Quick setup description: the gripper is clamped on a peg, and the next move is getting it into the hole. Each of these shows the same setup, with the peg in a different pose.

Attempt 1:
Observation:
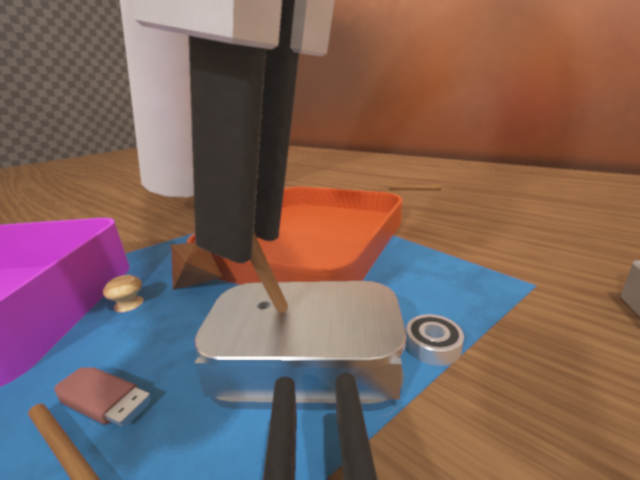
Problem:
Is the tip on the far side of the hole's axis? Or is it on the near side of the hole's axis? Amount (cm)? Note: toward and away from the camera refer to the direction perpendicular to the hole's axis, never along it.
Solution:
0.58 cm to the near side
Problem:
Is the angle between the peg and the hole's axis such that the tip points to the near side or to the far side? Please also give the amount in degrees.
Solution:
21° to the far side
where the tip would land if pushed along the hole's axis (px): (282, 309)

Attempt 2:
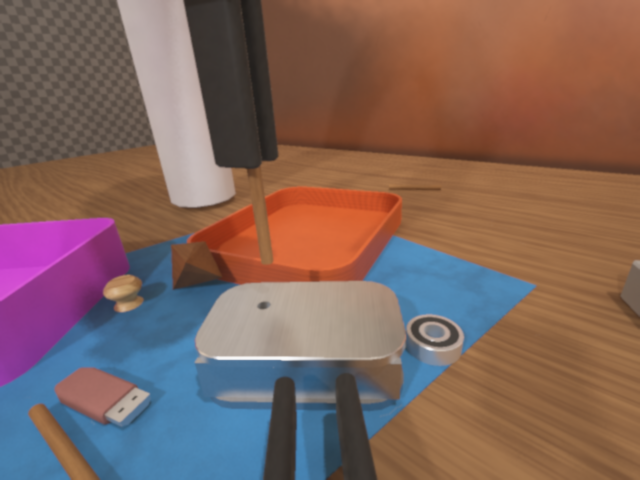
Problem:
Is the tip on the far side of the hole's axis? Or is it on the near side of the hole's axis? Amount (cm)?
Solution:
0.69 cm to the far side
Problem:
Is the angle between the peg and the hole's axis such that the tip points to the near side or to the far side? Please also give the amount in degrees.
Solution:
1° to the far side
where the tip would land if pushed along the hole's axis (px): (272, 295)

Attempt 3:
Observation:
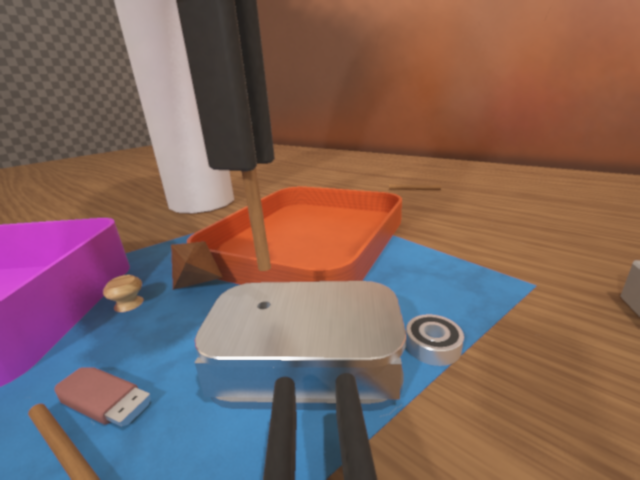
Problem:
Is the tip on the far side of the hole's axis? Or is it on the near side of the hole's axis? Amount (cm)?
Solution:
0.09 cm to the far side
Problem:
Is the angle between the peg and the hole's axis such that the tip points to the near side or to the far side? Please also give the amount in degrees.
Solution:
0°
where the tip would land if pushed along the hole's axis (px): (270, 303)

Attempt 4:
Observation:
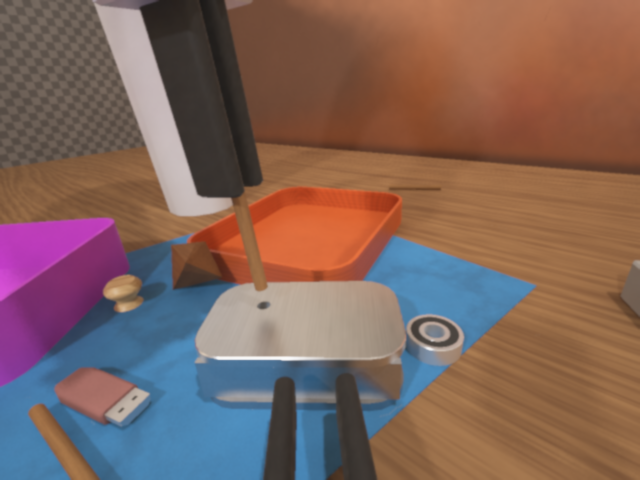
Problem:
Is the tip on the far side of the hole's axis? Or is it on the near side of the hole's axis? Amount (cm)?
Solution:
0.21 cm to the near side
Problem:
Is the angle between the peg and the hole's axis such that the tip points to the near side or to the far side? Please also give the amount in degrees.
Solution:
1° to the far side
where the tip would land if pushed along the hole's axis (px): (264, 307)
